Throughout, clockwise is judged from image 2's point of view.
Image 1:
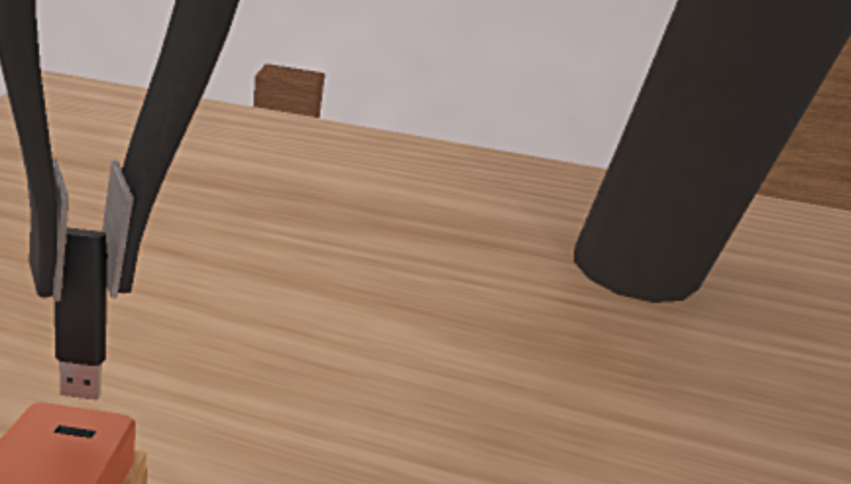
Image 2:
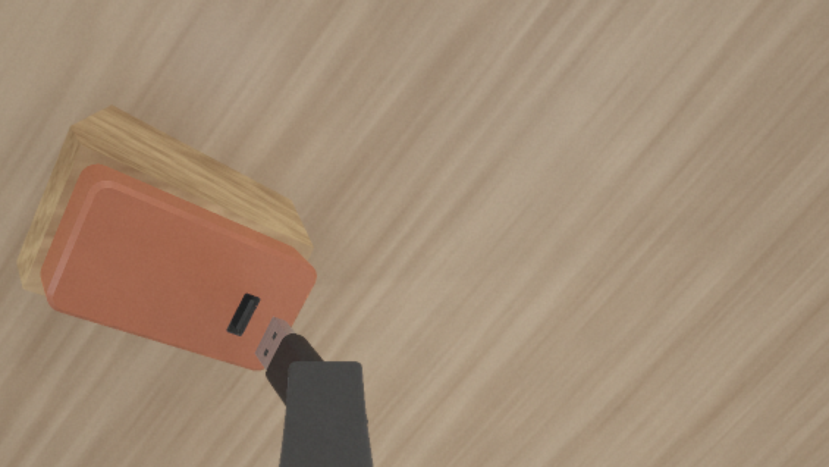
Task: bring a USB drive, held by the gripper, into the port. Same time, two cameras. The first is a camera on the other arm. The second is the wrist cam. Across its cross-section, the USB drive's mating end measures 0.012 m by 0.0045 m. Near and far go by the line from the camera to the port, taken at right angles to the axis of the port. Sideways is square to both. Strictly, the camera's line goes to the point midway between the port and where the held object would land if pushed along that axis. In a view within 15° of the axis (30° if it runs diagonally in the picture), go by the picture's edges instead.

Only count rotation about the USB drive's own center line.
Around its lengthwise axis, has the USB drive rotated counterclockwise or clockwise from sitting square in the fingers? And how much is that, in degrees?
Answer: 30° clockwise
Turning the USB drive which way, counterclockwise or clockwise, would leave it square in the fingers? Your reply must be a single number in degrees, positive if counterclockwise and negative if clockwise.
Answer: 30
